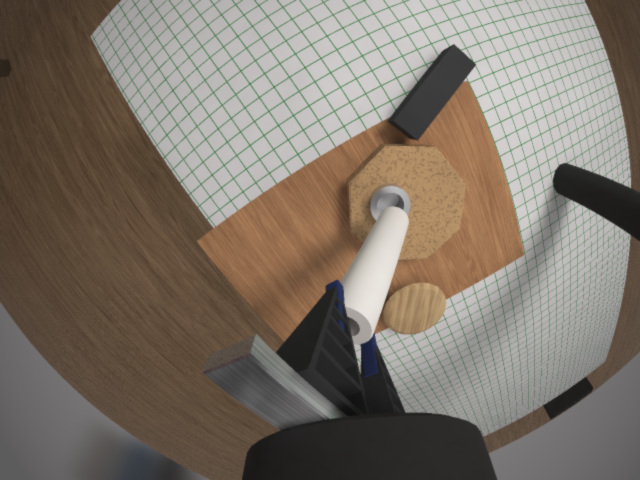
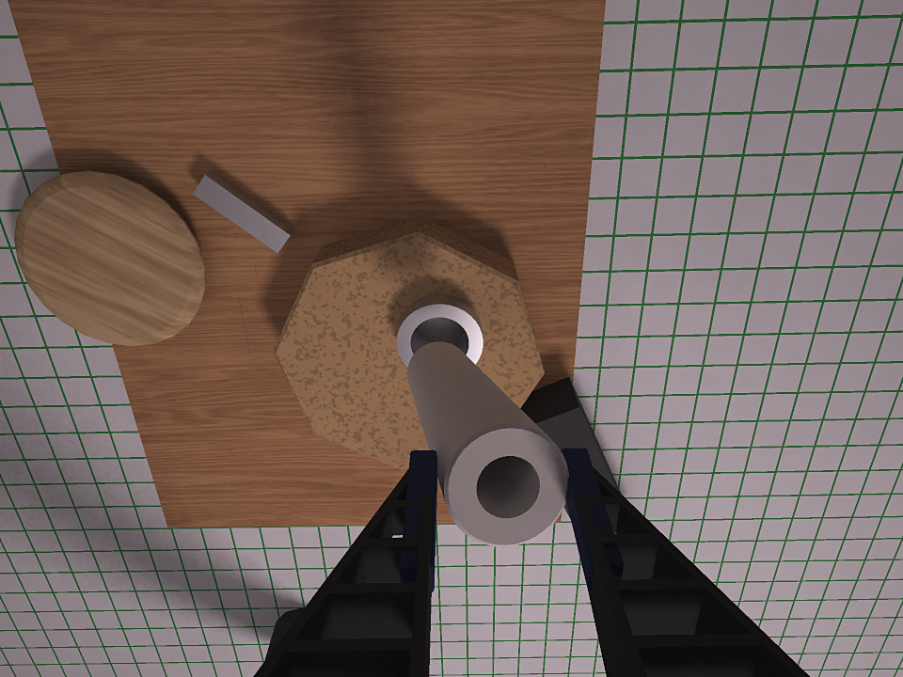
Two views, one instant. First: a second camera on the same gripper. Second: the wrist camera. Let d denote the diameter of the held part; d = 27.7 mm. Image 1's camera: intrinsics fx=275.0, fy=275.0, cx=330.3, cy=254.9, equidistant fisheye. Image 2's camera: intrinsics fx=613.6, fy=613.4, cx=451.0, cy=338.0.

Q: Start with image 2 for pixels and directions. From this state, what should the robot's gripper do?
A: Swing the held part's rear end 7° left and 20° away from the camera, pivoting on its tip. Move the held part 5.4 mm away from the camera. Then guide it straight in.
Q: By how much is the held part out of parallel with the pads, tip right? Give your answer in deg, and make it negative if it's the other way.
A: -8
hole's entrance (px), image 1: (390, 206)
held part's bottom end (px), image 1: (393, 220)
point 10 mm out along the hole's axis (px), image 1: (392, 209)
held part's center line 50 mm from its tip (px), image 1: (383, 245)
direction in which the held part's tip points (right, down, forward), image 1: [0.36, -0.48, 0.80]
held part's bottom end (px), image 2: (438, 373)
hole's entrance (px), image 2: (439, 343)
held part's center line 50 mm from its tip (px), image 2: (454, 397)
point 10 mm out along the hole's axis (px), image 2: (439, 353)
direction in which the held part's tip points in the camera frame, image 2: [-0.13, -0.12, 0.98]
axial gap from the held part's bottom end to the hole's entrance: 37.9 mm
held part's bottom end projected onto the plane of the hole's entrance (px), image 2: (440, 334)
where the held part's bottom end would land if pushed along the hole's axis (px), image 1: (386, 208)
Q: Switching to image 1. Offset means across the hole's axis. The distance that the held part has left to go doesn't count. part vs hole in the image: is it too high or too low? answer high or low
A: low
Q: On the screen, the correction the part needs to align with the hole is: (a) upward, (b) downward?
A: (a) upward
